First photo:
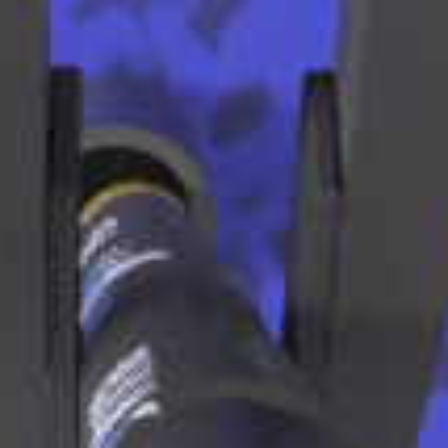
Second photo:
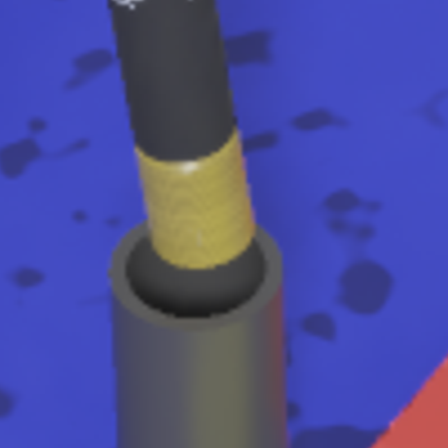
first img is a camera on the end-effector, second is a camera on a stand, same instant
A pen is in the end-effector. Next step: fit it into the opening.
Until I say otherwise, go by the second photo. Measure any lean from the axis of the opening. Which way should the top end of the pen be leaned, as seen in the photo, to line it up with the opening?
Right

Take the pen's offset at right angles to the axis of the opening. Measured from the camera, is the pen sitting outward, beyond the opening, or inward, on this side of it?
Outward

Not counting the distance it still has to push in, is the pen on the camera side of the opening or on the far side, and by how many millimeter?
On the far side, 2 mm.

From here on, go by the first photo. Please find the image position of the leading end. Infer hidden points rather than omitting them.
(135, 241)

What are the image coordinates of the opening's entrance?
(115, 225)

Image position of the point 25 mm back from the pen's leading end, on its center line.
(144, 270)

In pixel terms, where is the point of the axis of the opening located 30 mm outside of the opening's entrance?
(116, 302)

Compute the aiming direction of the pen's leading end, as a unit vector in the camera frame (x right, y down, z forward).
[-0.03, -0.14, 0.99]

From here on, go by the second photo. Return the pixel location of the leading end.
(204, 239)

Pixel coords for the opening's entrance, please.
(195, 268)

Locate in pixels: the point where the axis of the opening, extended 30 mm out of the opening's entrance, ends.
(185, 10)

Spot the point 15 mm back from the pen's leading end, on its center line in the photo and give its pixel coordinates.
(181, 112)

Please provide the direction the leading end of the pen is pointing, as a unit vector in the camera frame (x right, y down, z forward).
[0.10, 0.76, 0.64]

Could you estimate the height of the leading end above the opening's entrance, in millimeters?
2

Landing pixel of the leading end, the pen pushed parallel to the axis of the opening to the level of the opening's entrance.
(204, 255)

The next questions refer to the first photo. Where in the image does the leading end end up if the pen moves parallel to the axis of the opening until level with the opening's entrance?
(134, 237)
